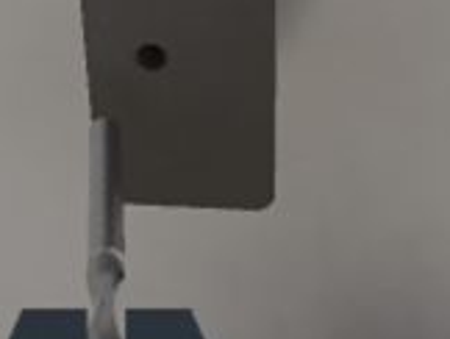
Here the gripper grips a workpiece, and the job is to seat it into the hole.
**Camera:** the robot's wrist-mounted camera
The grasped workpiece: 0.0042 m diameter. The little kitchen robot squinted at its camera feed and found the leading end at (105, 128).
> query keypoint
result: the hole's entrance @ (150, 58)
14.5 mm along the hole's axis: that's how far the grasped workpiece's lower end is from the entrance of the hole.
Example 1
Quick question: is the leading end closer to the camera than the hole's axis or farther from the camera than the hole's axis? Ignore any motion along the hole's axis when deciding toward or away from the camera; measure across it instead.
Farther
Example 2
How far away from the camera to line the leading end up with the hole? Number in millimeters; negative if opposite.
-2
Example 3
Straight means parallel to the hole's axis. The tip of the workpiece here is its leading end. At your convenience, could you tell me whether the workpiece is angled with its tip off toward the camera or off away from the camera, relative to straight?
Away
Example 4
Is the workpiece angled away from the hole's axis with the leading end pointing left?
Yes
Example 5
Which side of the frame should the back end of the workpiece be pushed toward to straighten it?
Left
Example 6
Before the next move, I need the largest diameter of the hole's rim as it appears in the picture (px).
32 px
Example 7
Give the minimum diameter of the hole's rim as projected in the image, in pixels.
26 px
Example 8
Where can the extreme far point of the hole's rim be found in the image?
(147, 71)
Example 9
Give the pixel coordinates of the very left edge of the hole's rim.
(134, 55)
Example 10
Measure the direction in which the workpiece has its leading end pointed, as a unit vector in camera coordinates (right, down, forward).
[-0.01, -0.42, 0.91]
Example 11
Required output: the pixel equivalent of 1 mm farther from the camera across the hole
5.9
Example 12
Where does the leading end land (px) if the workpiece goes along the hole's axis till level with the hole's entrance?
(120, 65)
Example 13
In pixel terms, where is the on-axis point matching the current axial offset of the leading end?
(137, 121)
